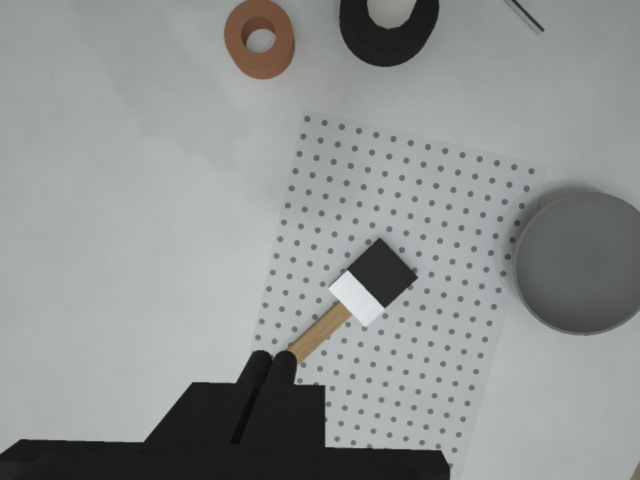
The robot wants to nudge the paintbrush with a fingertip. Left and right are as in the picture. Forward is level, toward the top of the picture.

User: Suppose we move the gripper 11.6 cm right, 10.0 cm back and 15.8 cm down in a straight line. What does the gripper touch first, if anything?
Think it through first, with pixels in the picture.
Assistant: Path of the gripper's tip: [273, 362] to [429, 392]
Height above the table: 19.6 cm to 3.8 cm
Nothing is in the way.
Answer: Nothing
